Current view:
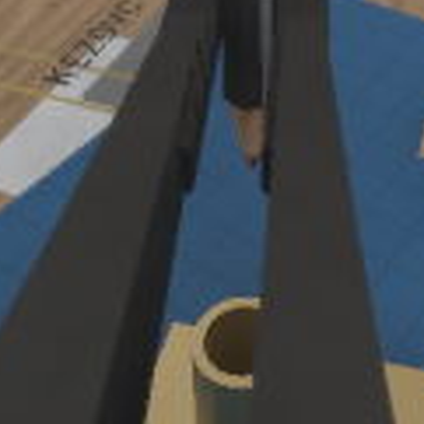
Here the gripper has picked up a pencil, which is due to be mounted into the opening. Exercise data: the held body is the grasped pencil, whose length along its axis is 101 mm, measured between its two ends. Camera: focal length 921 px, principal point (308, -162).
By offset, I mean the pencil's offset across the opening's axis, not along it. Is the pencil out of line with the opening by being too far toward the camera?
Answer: No

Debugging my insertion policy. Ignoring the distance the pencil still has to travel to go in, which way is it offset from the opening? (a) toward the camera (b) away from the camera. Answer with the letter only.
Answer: b

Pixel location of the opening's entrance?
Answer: (243, 340)

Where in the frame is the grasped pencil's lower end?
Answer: (252, 168)

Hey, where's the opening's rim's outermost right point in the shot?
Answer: (282, 337)

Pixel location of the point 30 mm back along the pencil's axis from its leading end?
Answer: (250, 21)

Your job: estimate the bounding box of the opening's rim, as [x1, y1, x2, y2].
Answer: [203, 306, 282, 375]

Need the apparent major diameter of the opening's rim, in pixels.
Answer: 80 px

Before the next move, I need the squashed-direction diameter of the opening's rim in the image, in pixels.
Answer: 68 px

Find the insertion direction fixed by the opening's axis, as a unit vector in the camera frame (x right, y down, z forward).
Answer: [-0.01, 0.93, 0.37]

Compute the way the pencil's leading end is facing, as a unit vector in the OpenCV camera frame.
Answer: [-0.01, 0.93, 0.37]

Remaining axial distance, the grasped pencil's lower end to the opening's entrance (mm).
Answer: 30.7 mm

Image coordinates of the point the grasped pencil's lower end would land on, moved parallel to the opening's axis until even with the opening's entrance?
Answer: (254, 298)

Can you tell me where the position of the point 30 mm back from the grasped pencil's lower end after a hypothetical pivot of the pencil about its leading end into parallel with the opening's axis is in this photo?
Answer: (250, 21)

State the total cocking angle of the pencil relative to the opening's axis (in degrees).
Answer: 0°
